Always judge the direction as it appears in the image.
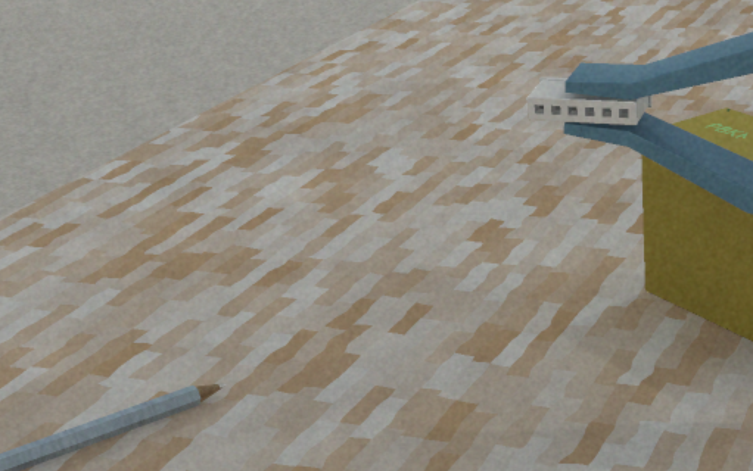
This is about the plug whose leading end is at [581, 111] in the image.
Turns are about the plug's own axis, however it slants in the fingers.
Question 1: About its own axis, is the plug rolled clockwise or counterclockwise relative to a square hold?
Counterclockwise

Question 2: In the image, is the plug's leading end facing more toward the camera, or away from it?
Toward
